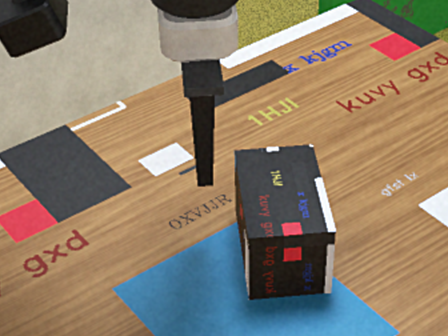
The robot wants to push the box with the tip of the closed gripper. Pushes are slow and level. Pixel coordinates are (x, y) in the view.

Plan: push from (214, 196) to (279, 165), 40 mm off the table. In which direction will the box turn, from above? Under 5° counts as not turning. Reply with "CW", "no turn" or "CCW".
CW
